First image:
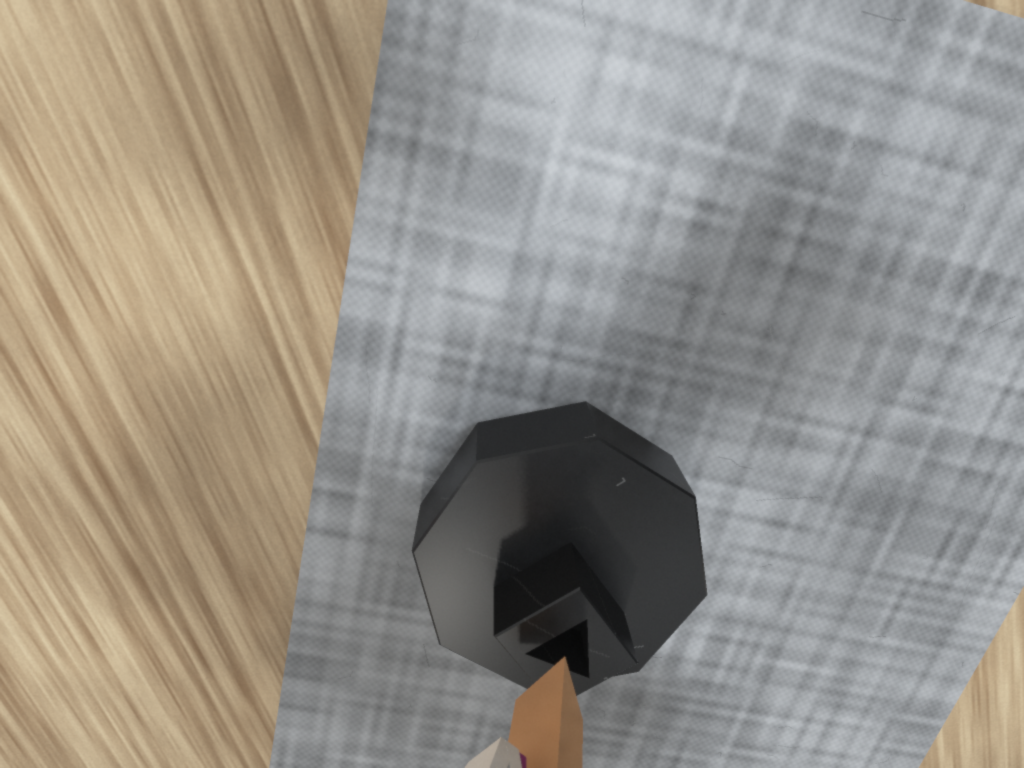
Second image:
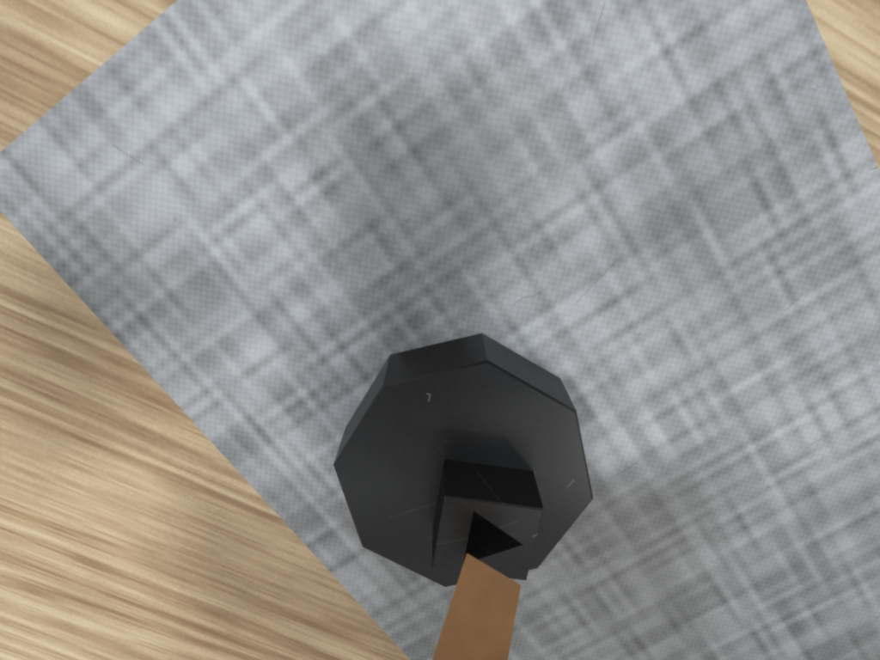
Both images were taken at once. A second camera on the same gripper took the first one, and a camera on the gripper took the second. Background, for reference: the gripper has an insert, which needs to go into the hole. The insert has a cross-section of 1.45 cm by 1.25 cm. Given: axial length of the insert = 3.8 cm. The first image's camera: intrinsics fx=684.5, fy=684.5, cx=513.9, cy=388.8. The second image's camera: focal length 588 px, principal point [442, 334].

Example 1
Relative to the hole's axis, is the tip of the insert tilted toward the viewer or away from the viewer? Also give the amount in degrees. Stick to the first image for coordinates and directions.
away, 13°
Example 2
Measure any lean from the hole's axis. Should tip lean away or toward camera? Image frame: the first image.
toward
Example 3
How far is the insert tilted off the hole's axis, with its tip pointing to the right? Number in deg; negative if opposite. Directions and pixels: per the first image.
7
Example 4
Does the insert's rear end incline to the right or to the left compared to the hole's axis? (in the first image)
left
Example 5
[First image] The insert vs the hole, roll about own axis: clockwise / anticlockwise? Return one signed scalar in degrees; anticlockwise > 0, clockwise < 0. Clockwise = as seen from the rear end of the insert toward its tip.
12
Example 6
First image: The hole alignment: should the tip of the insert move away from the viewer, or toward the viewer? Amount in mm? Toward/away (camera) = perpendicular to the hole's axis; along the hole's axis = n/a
toward, 1.6 mm
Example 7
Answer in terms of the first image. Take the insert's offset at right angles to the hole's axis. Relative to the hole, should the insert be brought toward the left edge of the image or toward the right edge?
It should be brought toward the right edge.
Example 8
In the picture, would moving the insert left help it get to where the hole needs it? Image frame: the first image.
No
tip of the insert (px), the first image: [554, 692]
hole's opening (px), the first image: [567, 650]
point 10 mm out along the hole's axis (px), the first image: [572, 685]
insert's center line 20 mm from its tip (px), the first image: [548, 757]
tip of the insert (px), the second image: [485, 581]
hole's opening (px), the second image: [486, 540]
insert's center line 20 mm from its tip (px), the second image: [468, 646]
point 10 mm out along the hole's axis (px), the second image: [489, 568]
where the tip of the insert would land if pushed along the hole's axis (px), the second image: [482, 553]
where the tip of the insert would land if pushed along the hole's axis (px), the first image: [550, 658]
